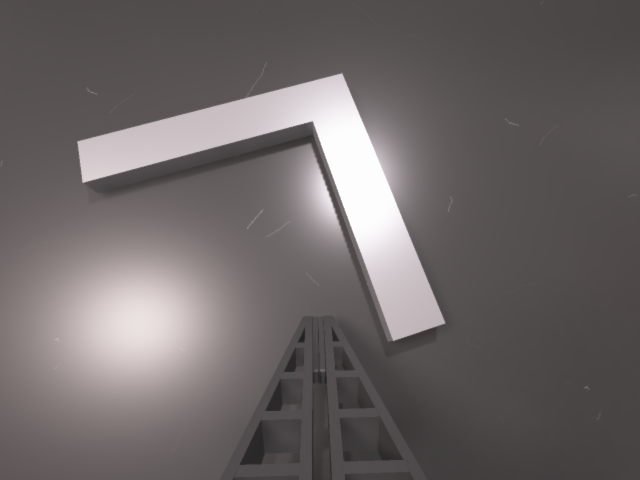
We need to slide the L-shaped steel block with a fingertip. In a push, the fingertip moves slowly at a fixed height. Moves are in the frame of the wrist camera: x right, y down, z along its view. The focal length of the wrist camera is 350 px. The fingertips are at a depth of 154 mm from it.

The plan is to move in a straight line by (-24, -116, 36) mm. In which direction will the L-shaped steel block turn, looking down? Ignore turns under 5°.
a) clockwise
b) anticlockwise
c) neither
c

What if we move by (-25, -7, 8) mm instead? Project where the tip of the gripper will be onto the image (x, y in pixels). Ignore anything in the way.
(263, 303)

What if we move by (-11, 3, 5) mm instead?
(294, 326)
